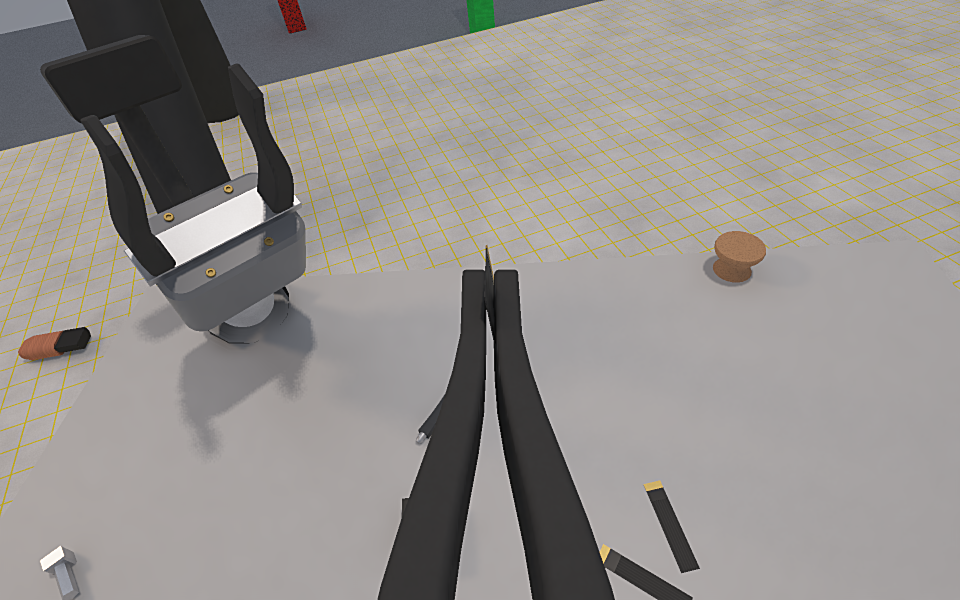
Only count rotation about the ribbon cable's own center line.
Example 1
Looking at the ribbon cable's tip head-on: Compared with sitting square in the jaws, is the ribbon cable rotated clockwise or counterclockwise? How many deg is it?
clockwise, 12°
